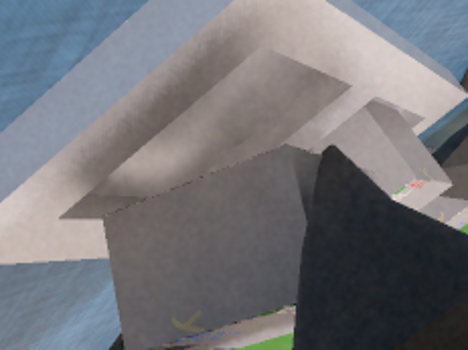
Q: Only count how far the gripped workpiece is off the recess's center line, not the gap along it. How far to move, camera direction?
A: 2.7 mm toward the camera.

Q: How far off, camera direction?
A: 2.7 mm too far from the camera.

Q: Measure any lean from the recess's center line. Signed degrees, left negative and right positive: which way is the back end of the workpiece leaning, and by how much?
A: -19.4°

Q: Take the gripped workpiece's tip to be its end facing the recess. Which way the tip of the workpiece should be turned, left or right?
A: It should be turned to the left.
